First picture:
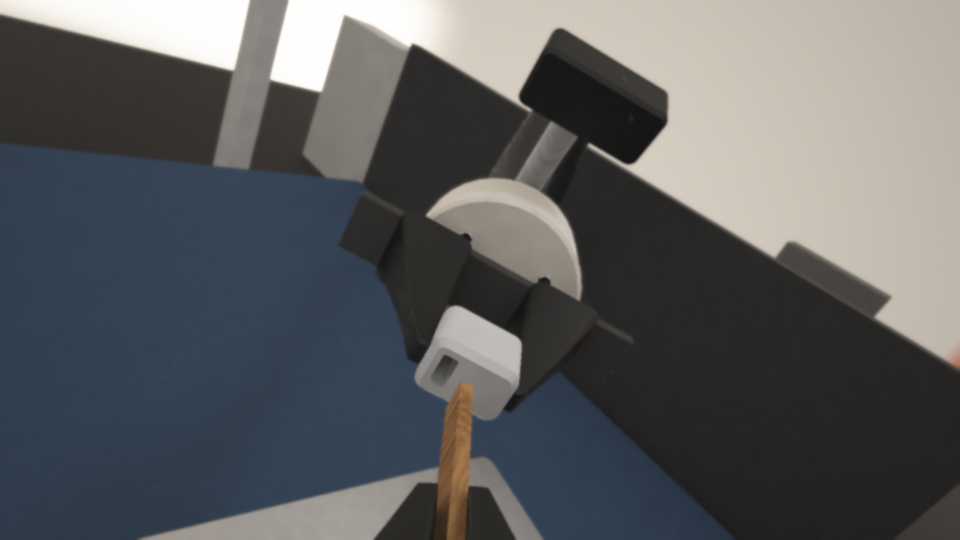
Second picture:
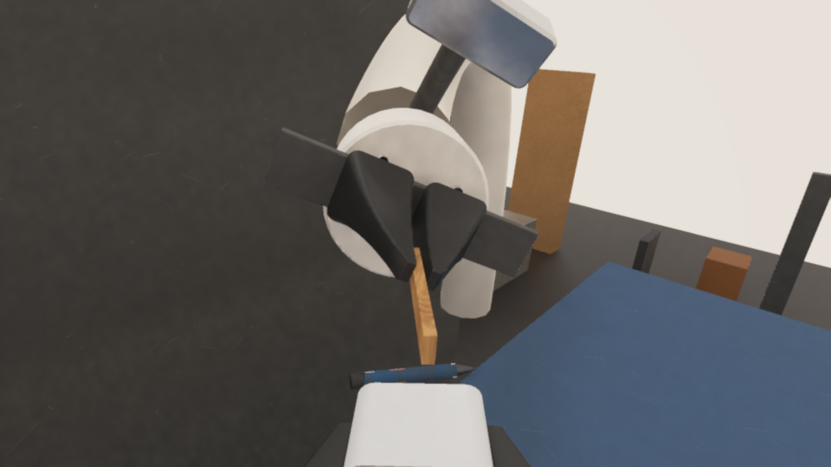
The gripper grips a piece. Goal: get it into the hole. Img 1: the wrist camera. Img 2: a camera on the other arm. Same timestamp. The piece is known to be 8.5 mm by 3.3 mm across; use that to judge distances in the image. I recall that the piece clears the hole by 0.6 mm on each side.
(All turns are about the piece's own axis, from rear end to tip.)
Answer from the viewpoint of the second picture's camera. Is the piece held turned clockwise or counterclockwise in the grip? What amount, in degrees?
20.8° counterclockwise
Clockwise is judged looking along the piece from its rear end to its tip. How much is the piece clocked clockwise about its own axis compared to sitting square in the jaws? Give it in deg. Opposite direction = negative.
20.8
